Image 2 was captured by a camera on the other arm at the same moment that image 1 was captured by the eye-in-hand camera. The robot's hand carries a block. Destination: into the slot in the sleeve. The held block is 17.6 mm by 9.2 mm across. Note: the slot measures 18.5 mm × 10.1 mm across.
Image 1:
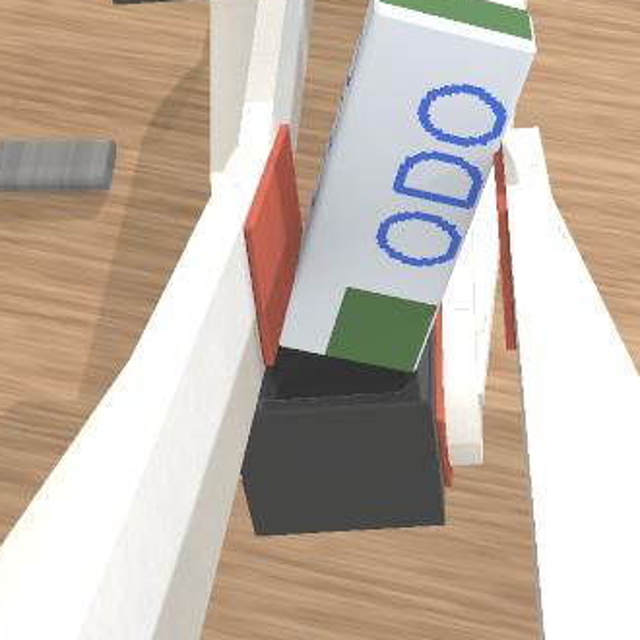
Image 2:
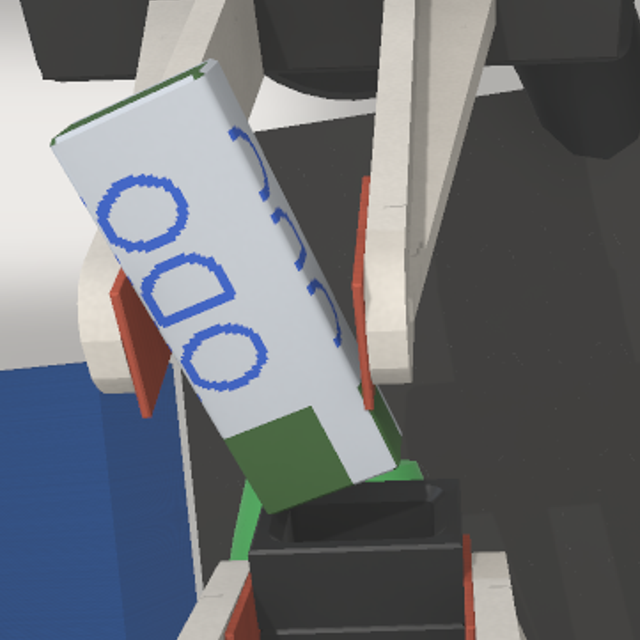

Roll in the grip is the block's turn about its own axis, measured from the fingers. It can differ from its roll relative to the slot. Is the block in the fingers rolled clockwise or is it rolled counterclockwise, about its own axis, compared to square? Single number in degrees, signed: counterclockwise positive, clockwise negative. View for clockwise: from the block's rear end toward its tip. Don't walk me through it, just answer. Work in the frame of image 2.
0

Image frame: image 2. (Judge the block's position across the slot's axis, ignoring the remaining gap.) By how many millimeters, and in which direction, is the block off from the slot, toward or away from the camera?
1 mm away from the camera

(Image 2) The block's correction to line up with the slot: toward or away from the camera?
Toward
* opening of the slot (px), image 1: (333, 358)
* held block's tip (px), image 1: (347, 335)
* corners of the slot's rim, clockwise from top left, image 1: (266, 334), (406, 325), (404, 383), (256, 392)
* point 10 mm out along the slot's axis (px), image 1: (323, 300)
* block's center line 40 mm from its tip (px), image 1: (436, 70)
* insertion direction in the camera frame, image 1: [0.07, 0.85, 0.52]
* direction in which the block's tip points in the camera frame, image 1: [-0.29, 0.84, 0.46]
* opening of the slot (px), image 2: (359, 512)
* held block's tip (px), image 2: (336, 475)
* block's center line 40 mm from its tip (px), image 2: (171, 170)
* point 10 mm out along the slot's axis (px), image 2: (353, 439)
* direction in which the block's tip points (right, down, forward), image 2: [0.38, 0.79, 0.48]
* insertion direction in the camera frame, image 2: [0.03, 0.87, 0.48]
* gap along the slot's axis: 0.5 cm
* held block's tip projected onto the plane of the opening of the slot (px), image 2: (339, 508)
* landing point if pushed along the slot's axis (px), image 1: (352, 362)
